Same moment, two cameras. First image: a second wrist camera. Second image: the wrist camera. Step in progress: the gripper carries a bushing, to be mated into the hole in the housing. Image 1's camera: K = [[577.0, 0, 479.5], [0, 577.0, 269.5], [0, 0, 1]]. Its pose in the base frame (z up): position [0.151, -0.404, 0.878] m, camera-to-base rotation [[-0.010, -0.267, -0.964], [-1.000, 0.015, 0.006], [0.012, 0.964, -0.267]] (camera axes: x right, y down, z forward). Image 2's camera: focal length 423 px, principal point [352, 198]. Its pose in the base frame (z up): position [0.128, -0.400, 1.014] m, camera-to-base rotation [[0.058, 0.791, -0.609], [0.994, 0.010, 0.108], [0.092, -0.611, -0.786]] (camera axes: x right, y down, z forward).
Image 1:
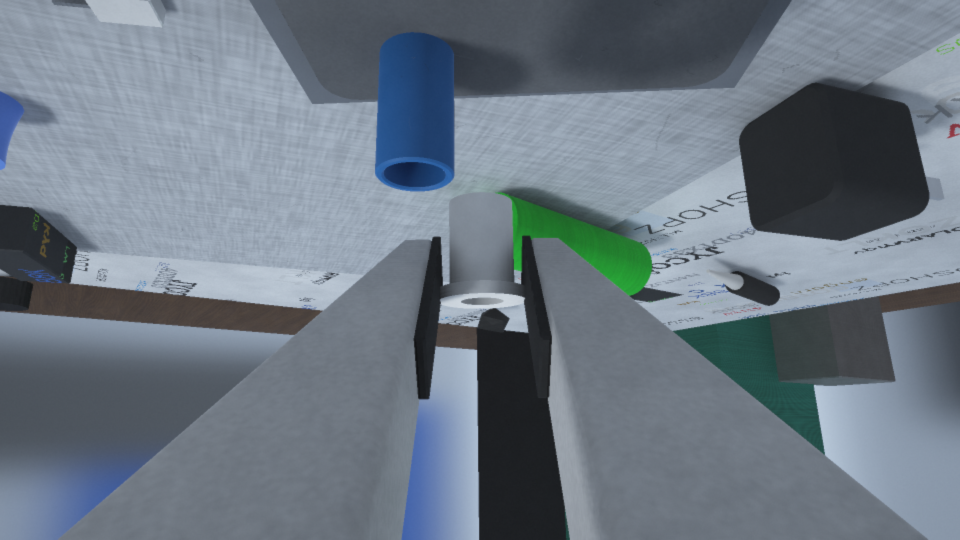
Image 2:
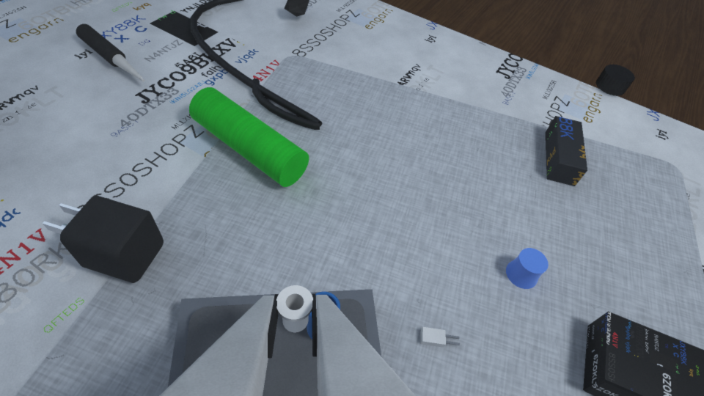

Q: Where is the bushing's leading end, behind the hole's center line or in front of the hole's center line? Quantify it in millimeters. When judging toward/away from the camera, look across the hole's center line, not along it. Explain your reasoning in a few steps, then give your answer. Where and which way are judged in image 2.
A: Image 2: tip at [295, 320], hole at [324, 306]
Image 1: tip at [480, 203], hole at [414, 176]
Let g be the gap along the axis, d the offset away from image 2's camera, and s the offset to the right in image 2
s ≈ -12.2 mm
In image 2 it looks -6.6 mm out along the axis: 0.4 g + 0.91 d + 0.07 s = -6.6
In image 1 it looks 4.1 mm out along the axis: 0.91 g + 0.41 d + 0.04 s = 4.1
Solving: g = 9.8 mm, d = -10.6 mm
Answer: In front, 10.6 mm
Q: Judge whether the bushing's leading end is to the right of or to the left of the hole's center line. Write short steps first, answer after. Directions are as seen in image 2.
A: Tip at [295, 320], hole at [324, 306]
Gap along the axis ≈ 9.8 mm
Pushed straight in, it lands at [295, 328]
Its miss has a component of 27.4 px to the left
Scale that way ≈ 2.24 px/mm
Offset = 27.4 / 2.24 = 12.2 mm
Answer: Left
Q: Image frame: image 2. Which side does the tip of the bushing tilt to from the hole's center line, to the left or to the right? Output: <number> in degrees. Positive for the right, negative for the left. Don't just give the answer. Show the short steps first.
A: Tip at [295, 320]
10 mm back along its center line: [295, 309]
If it were straight, that would be at [295, 310]
The difference has a component of 0.1 px to the left
At about 2.5 px/mm, that's 0.1 / 2.5 = 0.0 mm
Its tail end leans asin(0.0 / 10) = 0° that way
Answer: 0
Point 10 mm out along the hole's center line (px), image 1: [413, 225]
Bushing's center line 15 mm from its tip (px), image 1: [482, 290]
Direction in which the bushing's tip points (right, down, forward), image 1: [-0.02, -0.97, 0.23]
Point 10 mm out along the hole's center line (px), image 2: [324, 297]
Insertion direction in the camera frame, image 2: [-0.09, 0.61, 0.79]
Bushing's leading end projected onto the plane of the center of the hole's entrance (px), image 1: [479, 151]
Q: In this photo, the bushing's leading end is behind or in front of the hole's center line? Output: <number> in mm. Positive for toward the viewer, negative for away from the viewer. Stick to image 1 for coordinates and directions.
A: 11.0
